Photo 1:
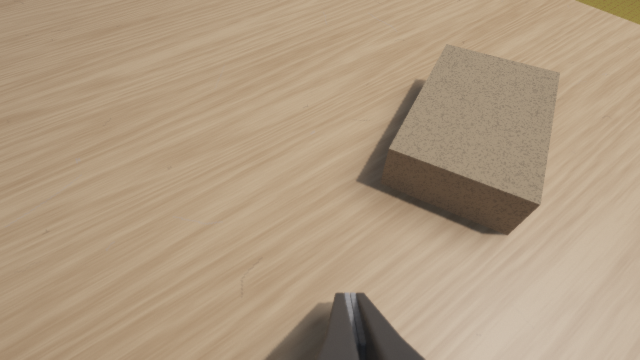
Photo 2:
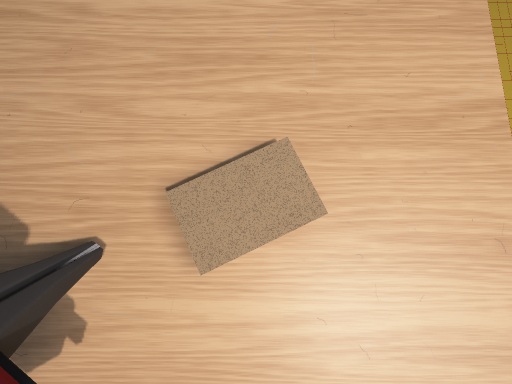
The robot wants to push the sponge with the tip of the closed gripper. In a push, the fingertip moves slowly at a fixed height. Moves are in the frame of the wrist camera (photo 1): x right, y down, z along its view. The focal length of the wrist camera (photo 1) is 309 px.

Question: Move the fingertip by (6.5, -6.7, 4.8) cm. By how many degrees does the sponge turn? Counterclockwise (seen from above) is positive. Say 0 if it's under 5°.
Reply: 0
